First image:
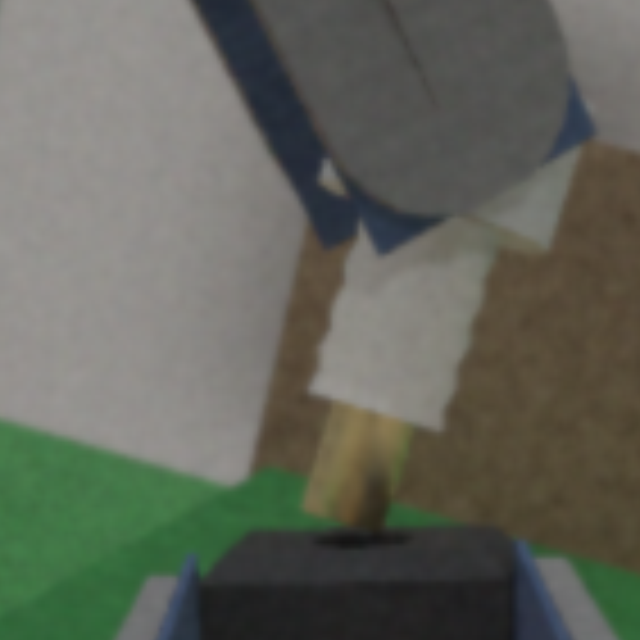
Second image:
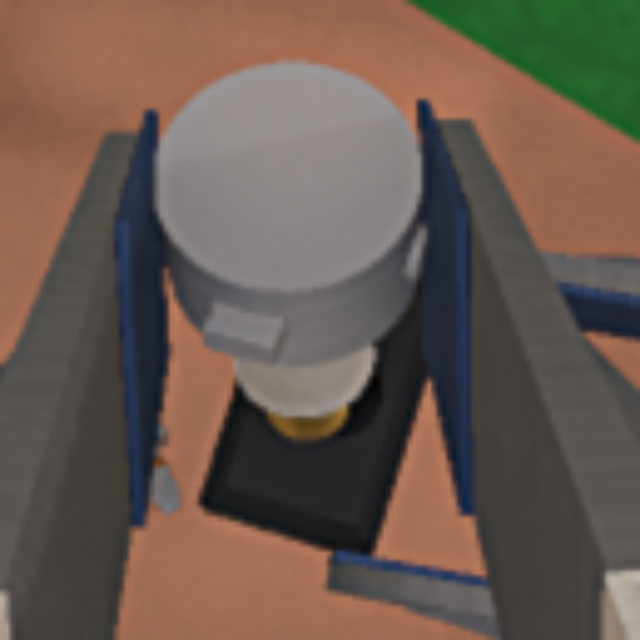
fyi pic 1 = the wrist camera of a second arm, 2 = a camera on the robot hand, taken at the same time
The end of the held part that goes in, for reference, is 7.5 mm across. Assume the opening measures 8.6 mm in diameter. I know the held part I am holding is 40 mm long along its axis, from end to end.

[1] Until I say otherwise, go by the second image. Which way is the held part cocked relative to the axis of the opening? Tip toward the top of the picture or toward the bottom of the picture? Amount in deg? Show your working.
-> Tip at (307, 405)
30 mm back along its center line: (293, 239)
If it were straight, that would be at (305, 362)
The difference has a component of 126.4 px toward the top of the picture
At about 12.37 px/mm, that's 126.4 / 12.37 = 10.2 mm
Its rear end leans asin(10.2 / 30) = 20° that way, so its tip points toward the bottom of the picture
=> 20° down
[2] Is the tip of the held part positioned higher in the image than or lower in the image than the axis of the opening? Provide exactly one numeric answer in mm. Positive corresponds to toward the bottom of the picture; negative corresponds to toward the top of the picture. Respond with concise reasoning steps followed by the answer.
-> Tip at (307, 405), opening at (334, 390)
Gap along the axis ≈ 1.4 mm
Pushed straight in, it lands at (308, 406)
Its miss has a component of 15.8 px toward the bottom of the picture
Scale that way ≈ 10.65 px/mm
Offset = 15.8 / 10.65 = 1.5 mm
=> 1.5
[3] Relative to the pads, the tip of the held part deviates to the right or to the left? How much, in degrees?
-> 2° right
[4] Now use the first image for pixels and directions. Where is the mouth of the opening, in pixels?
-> (363, 539)
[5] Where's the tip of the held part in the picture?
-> (341, 521)
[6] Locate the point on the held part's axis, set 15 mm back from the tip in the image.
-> (391, 357)
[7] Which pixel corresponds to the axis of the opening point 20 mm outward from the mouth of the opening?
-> (354, 308)
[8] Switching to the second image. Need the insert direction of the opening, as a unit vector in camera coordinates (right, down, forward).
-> [0.02, 0.15, 0.99]
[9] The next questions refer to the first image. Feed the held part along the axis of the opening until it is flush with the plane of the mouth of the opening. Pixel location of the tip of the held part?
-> (342, 536)
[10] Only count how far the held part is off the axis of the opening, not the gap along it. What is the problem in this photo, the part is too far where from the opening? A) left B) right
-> A
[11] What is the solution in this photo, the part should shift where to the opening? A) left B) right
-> B
